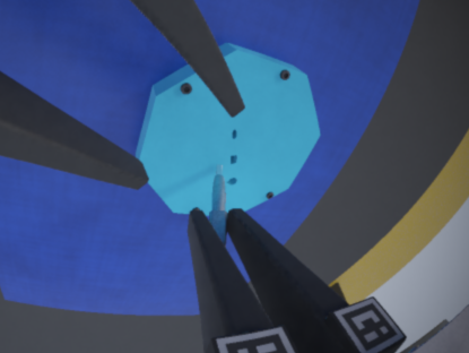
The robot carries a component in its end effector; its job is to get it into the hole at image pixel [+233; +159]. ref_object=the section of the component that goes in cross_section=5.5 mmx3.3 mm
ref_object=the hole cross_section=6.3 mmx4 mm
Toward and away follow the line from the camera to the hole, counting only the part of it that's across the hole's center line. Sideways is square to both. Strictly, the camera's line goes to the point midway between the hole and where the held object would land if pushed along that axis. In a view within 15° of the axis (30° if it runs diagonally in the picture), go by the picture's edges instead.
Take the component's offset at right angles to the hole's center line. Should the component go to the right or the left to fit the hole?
It should go to the right.
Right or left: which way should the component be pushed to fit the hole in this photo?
It should be pushed to the right.
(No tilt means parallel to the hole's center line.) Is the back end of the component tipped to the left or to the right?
left
